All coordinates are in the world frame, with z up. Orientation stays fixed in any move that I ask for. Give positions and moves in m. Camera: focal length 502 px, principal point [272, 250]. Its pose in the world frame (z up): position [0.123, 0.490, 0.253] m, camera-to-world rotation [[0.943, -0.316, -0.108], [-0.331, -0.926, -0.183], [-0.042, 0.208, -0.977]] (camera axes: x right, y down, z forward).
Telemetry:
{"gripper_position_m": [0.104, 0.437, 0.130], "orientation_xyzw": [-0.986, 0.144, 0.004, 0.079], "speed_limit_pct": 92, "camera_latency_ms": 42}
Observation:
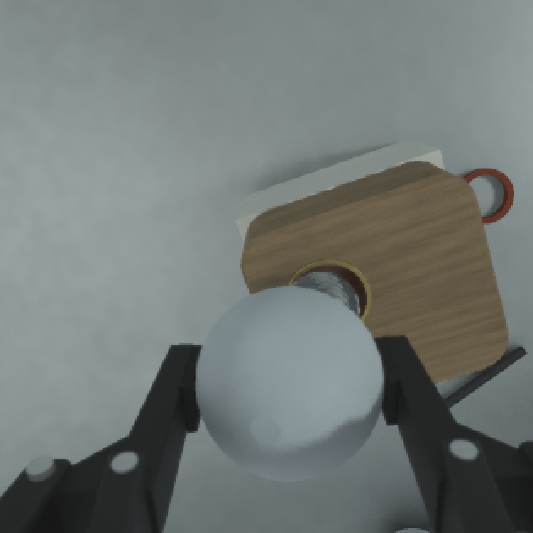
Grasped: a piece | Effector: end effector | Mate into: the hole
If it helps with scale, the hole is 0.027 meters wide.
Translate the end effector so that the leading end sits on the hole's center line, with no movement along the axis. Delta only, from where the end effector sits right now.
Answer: [0.002, 0.000, 0.000]
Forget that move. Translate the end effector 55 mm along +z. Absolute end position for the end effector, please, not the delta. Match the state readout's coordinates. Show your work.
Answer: Now at [0.104, 0.437, 0.130]
Move by [0.000, 0.000, 0.055]
x: 0.104 + 0.000 = 0.104
y: 0.437 + 0.000 = 0.437
z: 0.130 + 0.055 = 0.185
Answer: [0.104, 0.437, 0.185]
